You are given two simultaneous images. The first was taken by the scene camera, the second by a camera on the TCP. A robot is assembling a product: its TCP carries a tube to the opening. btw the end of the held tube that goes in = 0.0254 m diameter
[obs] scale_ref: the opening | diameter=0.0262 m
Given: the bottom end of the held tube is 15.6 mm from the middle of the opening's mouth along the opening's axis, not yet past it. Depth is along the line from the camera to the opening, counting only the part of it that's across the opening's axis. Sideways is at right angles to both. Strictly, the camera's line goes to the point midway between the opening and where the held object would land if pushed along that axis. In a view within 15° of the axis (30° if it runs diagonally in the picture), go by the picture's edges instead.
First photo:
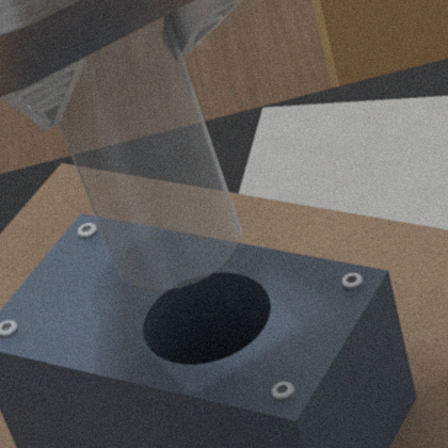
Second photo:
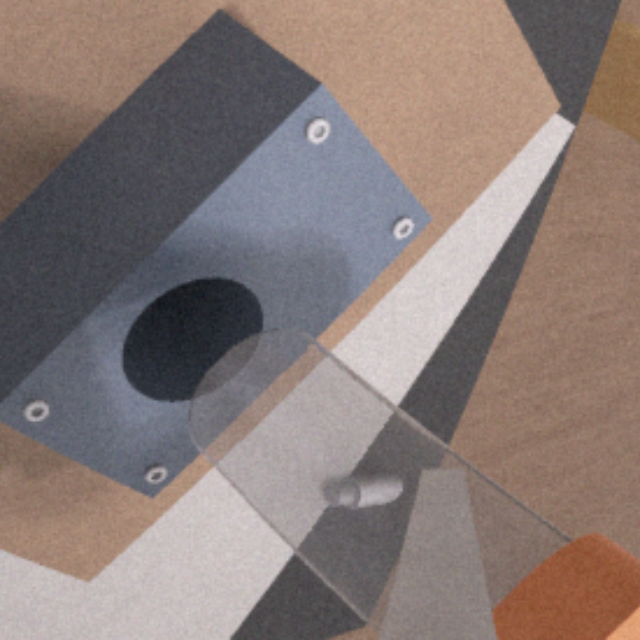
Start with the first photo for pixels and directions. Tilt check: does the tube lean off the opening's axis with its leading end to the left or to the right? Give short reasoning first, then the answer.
Leading end at (180, 252)
30 mm back along its center line: (134, 127)
If it were straight, that would be at (142, 133)
The difference has a component of 6.1 px to the left
At about 5.42 px/mm, that's 6.1 / 5.42 = 1.1 mm
Its tail end leans asin(1.1 / 30) = 2° that way, so its leading end points to the right
So: right
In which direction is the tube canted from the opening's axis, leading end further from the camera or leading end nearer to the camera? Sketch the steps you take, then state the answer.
Leading end at (180, 252)
30 mm back along its center line: (134, 127)
If it were straight, that would be at (142, 133)
The difference has a component of 9.1 px further from the camera
At about 3.06 px/mm, that's 9.1 / 3.06 = 3.0 mm
Its tail end leans asin(3.0 / 30) = 6° that way, so its leading end points nearer to the camera
So: nearer
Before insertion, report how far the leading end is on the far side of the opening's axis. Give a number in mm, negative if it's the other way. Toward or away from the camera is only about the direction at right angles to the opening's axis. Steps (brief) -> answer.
The first photo: leading end at (180, 252), opening at (206, 317)
The second photo: leading end at (254, 391), opening at (194, 342)
Let g be the gap along the axis, d the offset away from the first photo's camera, and s the offset to the right in the first photo
s ≈ -1.1 mm
In the first photo it looks 13.6 mm out along the axis: 0.75 g + 0.66 d = 13.6
In the second photo it looks 2.9 mm across the axis (right is positive): 0.82 d - 0.58 s = 2.9
Solving: g = 15.7 mm, d = 2.8 mm
So: +2.8
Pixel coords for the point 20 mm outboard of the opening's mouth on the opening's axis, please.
(183, 243)
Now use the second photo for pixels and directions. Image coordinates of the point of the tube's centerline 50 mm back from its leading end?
(485, 597)
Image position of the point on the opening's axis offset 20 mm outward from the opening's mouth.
(251, 417)
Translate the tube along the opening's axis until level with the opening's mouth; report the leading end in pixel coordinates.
(210, 335)
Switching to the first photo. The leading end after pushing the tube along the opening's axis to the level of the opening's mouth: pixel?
(199, 310)
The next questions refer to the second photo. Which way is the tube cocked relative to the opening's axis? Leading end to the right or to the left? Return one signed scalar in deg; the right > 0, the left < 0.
-6
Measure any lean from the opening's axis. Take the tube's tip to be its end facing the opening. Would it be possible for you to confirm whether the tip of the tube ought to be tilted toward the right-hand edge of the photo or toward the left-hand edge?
It ought to be tilted toward the right-hand edge.
